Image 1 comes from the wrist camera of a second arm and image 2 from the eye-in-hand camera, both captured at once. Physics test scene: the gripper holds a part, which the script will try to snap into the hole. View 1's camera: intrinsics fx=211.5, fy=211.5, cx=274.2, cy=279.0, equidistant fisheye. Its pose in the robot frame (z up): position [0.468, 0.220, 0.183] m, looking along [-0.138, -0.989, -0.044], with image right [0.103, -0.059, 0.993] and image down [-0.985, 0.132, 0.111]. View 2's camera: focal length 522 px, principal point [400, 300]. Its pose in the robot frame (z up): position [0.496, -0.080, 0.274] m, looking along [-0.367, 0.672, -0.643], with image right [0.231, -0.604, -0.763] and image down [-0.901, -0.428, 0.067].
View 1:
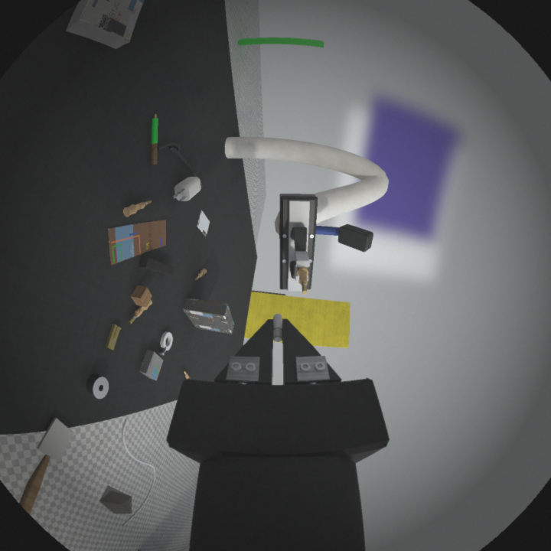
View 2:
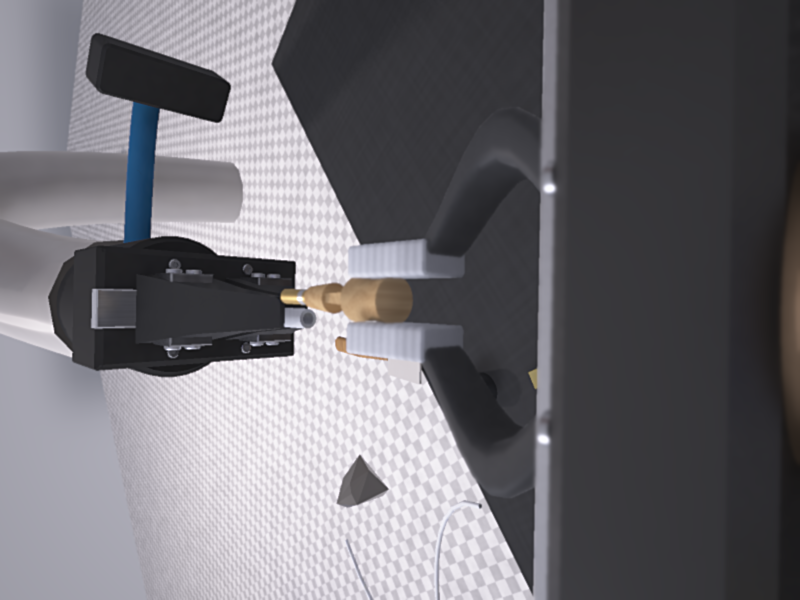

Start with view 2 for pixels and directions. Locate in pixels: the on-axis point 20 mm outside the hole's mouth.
[344, 321]
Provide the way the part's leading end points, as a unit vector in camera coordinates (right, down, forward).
[-0.67, -0.03, 0.74]
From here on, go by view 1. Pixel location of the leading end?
[304, 292]
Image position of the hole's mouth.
[277, 316]
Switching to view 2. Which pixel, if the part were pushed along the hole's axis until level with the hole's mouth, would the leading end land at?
[248, 295]
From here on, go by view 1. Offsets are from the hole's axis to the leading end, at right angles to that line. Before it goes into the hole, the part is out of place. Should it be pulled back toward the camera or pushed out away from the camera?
Pushed out
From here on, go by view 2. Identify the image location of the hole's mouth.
[308, 318]
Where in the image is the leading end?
[286, 296]
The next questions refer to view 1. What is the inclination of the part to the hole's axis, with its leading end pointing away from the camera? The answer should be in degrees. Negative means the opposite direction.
-1
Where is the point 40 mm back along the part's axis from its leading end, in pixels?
[302, 270]
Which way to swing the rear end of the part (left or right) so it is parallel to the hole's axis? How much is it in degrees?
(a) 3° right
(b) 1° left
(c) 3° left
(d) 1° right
c
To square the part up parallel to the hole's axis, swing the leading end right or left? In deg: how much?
right, 3°
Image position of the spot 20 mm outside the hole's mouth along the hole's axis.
[277, 301]
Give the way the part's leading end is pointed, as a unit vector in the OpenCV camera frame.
[-0.07, 0.52, -0.85]
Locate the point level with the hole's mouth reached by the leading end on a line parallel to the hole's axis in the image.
[307, 309]
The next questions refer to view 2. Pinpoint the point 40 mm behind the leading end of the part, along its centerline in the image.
[374, 299]
